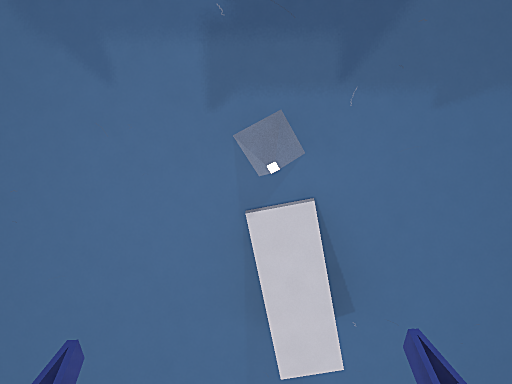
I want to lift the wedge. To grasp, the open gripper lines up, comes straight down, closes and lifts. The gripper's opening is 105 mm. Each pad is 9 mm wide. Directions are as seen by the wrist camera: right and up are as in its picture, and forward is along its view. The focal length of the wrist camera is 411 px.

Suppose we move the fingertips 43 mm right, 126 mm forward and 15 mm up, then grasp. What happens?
It's held firmly, and lifts cleanly.

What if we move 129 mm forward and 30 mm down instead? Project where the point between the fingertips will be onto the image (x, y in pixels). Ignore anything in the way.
(250, 315)

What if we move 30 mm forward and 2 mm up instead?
(247, 310)

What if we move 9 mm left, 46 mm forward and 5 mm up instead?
(226, 294)

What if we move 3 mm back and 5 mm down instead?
(245, 364)
